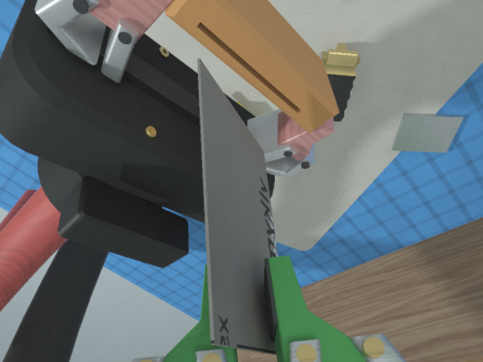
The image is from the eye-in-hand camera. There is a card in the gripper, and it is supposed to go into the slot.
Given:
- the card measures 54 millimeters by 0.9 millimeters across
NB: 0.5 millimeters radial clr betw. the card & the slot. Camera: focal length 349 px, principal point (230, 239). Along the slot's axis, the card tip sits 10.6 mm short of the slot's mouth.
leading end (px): (236, 112)
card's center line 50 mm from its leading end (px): (248, 233)
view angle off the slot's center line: 37°
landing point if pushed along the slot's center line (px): (233, 93)

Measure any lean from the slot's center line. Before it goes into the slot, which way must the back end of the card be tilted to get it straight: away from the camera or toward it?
The back end must be tilted 4° toward the camera.

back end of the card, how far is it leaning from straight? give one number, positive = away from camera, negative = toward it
+4°

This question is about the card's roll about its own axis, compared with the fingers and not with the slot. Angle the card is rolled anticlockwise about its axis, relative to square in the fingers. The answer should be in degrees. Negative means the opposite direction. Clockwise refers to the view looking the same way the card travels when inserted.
23

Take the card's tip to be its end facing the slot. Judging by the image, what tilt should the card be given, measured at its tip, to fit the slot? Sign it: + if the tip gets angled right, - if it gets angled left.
-2°

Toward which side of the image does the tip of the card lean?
Right

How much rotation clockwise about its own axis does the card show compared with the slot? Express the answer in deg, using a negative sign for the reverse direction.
19

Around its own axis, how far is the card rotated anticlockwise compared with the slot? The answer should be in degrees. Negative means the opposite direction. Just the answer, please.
-19

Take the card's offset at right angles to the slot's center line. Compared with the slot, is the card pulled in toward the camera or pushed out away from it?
Pushed out

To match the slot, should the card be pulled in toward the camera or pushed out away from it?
Pulled in
